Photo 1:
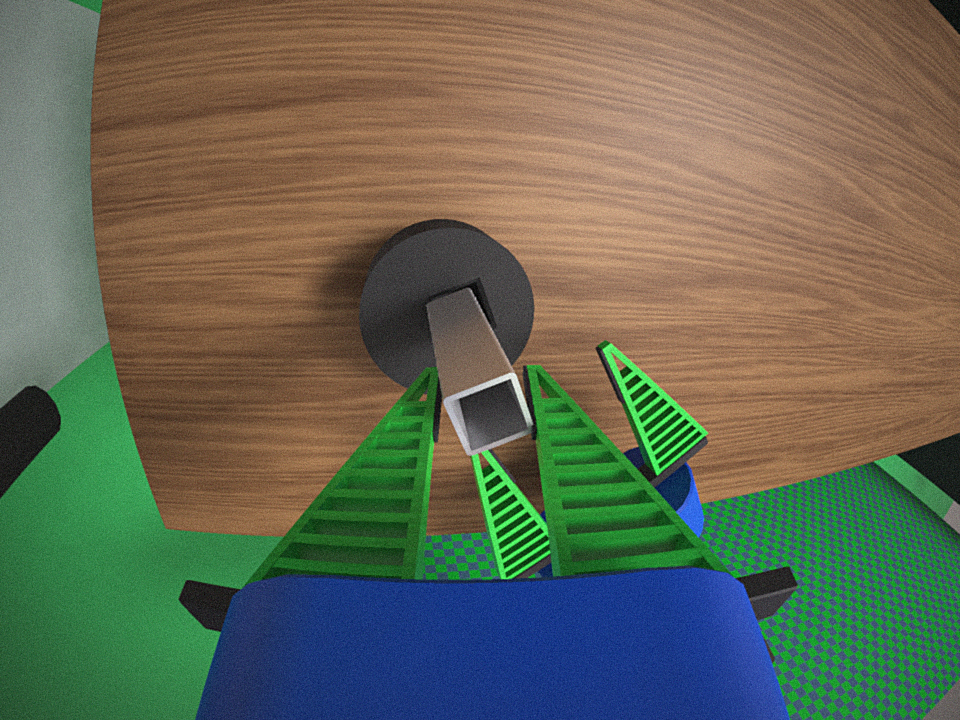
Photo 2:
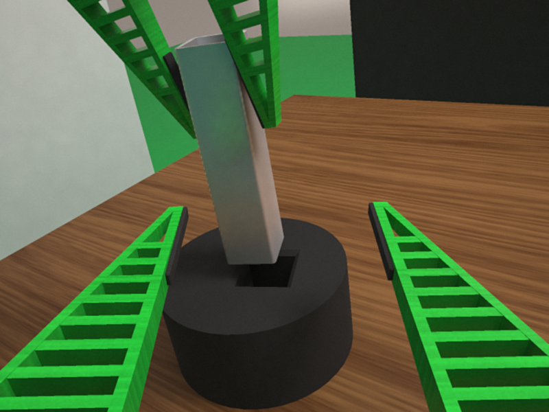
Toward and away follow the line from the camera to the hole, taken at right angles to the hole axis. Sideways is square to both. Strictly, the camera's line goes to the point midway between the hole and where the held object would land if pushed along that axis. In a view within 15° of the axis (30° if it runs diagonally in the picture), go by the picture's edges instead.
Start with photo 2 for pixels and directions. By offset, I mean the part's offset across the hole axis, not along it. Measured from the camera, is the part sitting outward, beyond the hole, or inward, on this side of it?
Outward
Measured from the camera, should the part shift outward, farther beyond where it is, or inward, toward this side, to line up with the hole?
Inward
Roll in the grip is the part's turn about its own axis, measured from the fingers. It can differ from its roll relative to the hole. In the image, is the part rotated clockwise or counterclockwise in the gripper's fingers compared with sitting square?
counterclockwise
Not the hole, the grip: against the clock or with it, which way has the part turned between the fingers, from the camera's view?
against
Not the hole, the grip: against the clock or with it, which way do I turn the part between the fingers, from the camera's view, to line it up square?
with
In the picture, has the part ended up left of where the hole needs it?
Yes
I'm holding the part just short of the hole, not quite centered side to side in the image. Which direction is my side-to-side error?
Leftward.
